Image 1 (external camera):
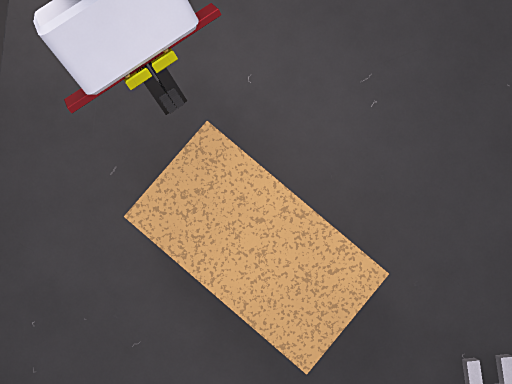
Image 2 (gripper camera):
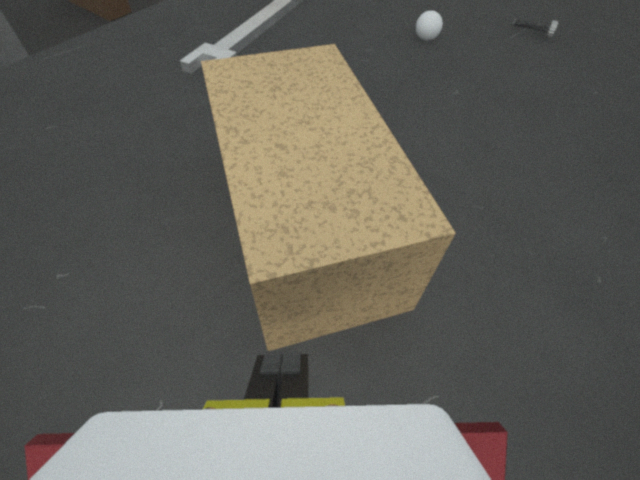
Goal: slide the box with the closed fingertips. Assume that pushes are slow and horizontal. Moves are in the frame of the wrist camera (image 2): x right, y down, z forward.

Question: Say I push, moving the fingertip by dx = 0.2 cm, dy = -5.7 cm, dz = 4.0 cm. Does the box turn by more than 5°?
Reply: No

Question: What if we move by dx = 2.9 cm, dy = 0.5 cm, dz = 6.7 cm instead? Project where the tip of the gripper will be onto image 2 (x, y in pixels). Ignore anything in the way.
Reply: [342, 344]

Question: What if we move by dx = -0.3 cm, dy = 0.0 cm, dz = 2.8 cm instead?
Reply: [281, 357]
